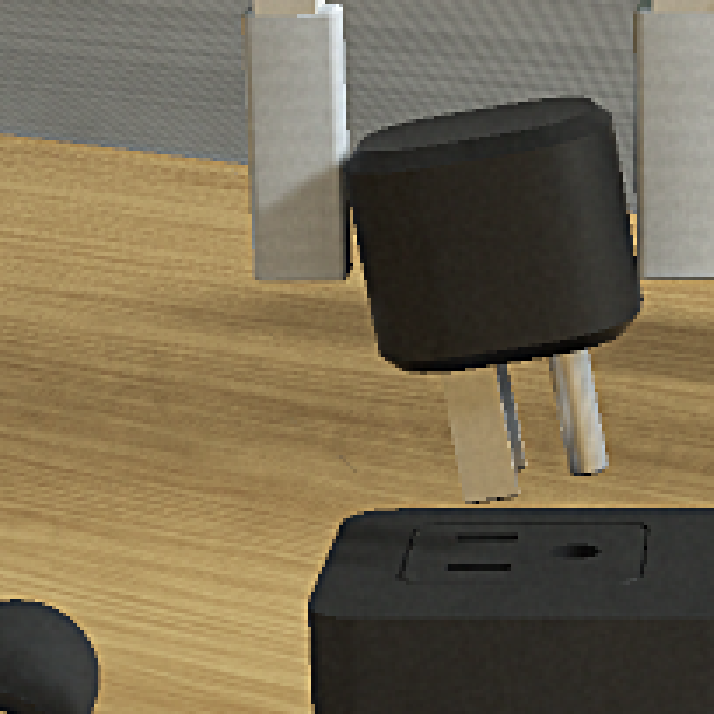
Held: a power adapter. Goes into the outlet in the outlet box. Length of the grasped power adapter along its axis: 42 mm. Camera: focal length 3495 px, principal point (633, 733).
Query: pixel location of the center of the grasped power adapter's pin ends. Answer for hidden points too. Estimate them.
(539, 479)
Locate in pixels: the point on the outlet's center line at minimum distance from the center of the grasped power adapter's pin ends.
(524, 478)
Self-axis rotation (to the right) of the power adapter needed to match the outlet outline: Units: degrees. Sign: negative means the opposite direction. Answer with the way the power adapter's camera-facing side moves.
0
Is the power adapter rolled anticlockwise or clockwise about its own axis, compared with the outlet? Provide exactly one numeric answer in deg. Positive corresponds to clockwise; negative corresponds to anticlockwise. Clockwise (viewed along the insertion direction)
0
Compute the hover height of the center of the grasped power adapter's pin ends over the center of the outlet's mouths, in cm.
0.89 cm
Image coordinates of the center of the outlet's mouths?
(525, 551)
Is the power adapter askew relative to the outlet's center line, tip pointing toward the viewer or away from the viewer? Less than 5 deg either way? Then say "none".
none
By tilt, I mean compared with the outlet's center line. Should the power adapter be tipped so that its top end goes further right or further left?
right
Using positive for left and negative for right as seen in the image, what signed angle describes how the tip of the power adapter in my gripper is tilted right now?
-9°
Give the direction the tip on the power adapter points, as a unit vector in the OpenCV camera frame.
[0.17, 0.93, 0.31]
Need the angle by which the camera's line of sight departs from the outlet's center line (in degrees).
74 deg
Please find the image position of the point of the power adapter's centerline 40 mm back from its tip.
(478, 142)
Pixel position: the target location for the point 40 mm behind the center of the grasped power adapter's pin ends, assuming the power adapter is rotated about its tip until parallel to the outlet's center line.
(532, 138)
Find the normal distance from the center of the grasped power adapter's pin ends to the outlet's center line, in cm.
0.19 cm
